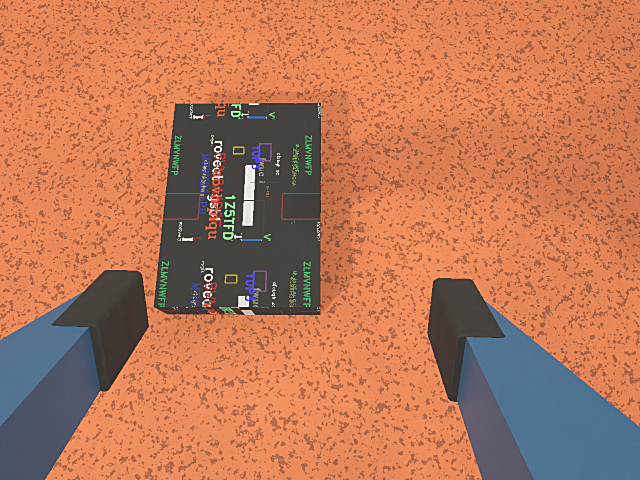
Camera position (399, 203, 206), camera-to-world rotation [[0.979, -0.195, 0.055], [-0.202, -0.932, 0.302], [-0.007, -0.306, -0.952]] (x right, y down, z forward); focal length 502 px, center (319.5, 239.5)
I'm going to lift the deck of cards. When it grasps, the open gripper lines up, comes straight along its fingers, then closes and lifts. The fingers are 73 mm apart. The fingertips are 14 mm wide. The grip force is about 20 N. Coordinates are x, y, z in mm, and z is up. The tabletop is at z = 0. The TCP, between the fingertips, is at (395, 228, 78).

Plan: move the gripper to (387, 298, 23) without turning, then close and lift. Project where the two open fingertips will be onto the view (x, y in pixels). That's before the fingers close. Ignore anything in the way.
(155, 163) and (336, 166)

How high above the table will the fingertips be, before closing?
23 mm

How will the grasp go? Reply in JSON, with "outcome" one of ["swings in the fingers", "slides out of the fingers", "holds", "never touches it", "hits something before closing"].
{"outcome": "slides out of the fingers"}

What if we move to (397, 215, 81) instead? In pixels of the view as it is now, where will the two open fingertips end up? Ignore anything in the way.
(153, 349) and (453, 357)

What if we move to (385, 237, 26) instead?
(163, 309) and (365, 314)

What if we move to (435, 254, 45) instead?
(287, 222) and (502, 227)

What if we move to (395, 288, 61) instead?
(145, 133) and (369, 138)

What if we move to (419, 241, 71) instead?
(236, 244) and (496, 250)

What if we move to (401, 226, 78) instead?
(169, 303) and (453, 310)

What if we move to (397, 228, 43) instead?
(186, 320) and (411, 326)

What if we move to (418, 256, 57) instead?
(232, 214) and (463, 219)
